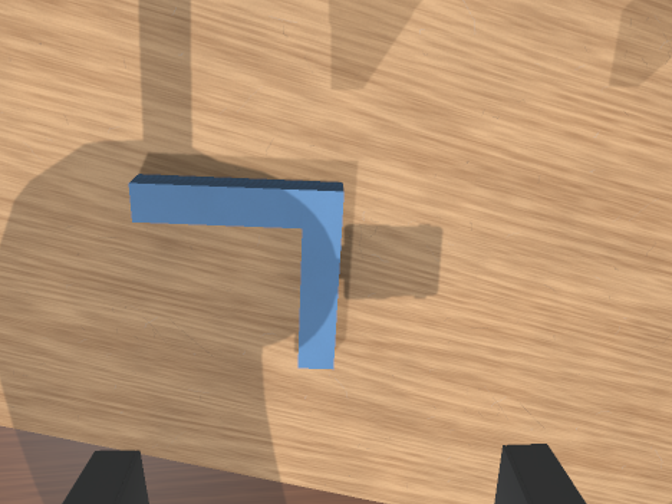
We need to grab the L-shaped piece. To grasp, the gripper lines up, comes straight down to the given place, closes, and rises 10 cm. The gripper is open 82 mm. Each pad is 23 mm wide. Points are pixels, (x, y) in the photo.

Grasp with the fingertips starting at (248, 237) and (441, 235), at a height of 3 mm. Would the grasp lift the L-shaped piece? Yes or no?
No
